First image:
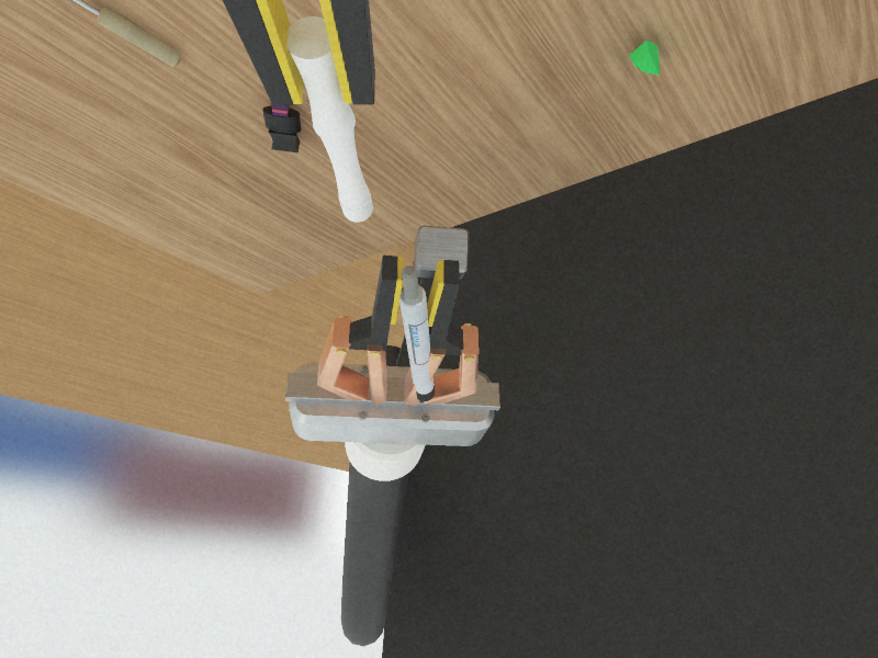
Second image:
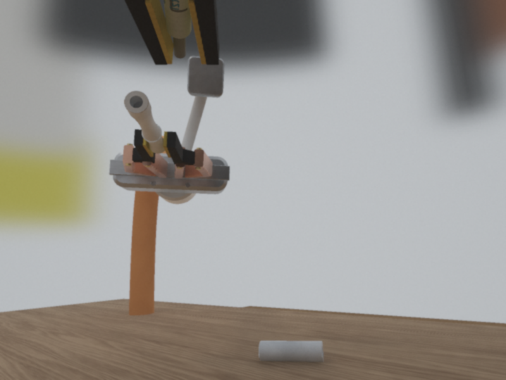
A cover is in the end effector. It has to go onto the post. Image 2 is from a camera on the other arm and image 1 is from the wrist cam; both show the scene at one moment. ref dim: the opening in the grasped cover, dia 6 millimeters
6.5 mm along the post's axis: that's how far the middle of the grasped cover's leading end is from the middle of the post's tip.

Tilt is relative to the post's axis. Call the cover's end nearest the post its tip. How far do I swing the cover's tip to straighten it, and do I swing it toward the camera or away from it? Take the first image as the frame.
11°, toward the camera
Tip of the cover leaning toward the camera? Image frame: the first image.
No
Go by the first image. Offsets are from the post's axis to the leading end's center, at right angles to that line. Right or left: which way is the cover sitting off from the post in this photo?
left
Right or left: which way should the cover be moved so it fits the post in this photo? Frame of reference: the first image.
right
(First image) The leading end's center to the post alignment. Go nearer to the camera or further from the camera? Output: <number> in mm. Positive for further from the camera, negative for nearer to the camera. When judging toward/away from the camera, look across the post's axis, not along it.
-26.2
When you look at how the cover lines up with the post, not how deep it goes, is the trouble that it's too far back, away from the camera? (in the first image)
Yes
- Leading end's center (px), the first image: [358, 208]
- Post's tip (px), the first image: [409, 270]
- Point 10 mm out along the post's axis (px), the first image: [407, 255]
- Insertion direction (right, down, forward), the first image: [0.03, 0.45, 0.89]
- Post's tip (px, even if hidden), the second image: [180, 54]
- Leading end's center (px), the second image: [136, 101]
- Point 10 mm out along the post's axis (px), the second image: [180, 67]
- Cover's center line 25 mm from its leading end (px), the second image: [144, 118]
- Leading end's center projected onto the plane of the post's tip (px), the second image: [134, 94]
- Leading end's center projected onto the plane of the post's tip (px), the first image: [360, 219]
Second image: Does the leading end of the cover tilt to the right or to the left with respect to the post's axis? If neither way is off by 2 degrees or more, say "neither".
Left
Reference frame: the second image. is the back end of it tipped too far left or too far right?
right
